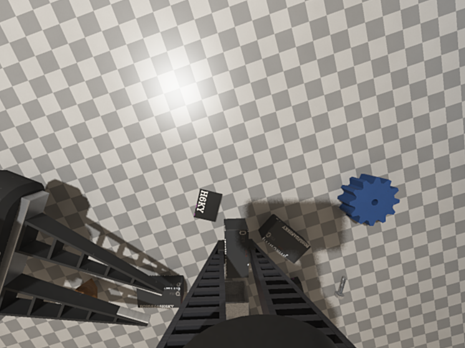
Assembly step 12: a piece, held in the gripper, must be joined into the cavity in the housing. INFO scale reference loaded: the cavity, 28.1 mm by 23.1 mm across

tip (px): [236, 269]
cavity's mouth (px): [234, 291]
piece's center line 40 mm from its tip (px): [235, 230]
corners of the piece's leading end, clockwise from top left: [225, 262], [244, 261], [247, 277], [226, 278]
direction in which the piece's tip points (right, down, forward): [0.03, 0.98, 0.22]
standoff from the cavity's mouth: 31.8 mm
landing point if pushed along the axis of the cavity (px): [236, 298]
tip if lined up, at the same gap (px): [233, 263]
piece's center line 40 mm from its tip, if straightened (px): [235, 230]

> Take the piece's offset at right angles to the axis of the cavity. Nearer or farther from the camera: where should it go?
farther

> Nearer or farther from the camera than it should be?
nearer

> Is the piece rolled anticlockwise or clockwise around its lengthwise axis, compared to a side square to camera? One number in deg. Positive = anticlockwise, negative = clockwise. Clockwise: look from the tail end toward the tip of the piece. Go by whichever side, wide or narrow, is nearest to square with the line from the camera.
4
